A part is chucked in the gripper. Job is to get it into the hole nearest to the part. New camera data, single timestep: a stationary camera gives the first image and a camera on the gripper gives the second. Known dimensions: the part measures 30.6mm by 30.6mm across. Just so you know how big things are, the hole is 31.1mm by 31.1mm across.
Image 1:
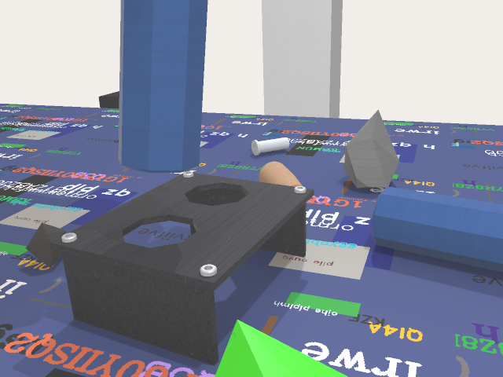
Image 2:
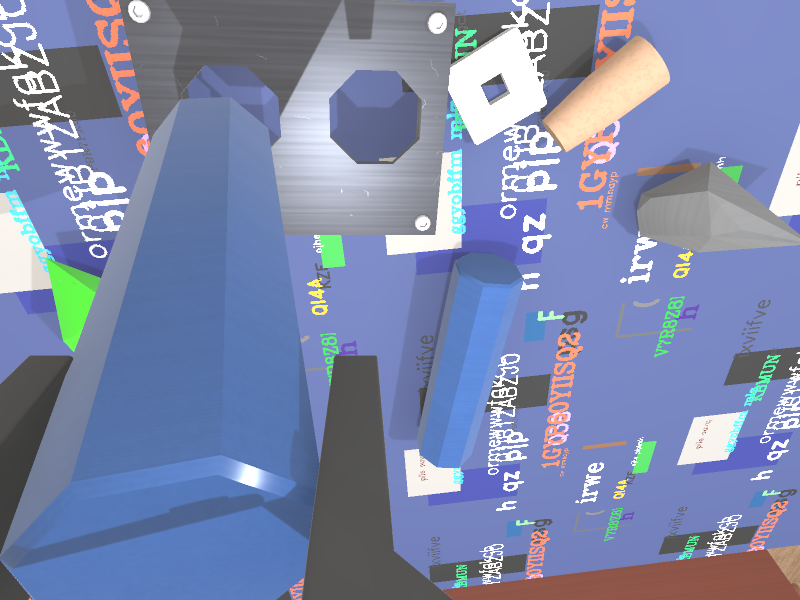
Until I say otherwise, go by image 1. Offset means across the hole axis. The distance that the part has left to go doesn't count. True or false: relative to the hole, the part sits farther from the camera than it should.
False
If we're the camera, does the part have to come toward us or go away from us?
away from us
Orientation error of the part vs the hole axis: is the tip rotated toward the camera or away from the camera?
toward
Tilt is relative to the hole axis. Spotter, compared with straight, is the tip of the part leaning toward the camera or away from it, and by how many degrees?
Toward the camera, 6°
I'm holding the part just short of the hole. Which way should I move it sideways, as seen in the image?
Left.
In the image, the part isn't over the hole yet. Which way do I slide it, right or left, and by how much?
Left, 2.0 mm
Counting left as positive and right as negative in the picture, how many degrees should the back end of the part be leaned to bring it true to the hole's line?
8°
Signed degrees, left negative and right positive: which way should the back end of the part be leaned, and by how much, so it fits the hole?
-8°
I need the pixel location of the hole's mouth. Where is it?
x=160, y=230
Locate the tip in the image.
x=158, y=165
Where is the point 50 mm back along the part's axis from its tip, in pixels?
x=162, y=37
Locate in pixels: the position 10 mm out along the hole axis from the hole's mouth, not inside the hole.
x=157, y=208
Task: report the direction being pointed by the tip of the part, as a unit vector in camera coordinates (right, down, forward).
[-0.08, 0.97, 0.23]
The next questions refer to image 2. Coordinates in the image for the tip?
x=216, y=151
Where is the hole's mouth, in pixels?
x=232, y=116
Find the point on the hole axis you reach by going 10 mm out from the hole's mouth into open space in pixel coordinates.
x=226, y=124
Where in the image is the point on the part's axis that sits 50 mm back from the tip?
x=209, y=235
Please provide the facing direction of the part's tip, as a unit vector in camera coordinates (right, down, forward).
[-0.25, -0.58, 0.78]
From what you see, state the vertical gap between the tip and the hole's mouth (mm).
29.2 mm
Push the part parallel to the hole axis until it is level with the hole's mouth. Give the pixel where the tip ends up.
x=233, y=123
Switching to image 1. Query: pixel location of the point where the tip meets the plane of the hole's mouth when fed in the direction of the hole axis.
x=165, y=230
